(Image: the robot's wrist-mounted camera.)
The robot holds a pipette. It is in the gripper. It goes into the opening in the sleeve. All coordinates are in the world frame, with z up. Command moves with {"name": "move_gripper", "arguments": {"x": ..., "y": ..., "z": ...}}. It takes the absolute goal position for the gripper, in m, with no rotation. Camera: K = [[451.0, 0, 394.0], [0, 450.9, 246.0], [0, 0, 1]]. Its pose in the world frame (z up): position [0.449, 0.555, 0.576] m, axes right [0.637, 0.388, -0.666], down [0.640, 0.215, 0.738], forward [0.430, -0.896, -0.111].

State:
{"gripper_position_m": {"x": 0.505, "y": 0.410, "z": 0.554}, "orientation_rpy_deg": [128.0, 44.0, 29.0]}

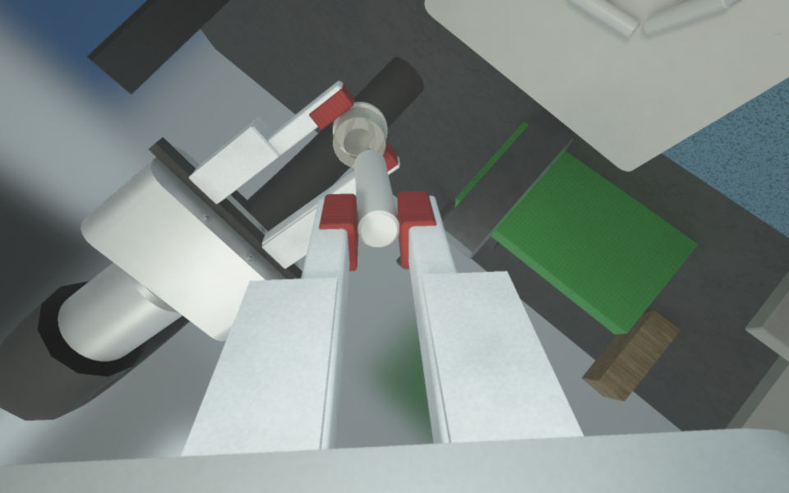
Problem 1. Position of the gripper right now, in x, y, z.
{"x": 0.505, "y": 0.410, "z": 0.554}
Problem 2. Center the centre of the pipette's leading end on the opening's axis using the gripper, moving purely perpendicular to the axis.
{"name": "move_gripper", "arguments": {"x": 0.505, "y": 0.407, "z": 0.559}}
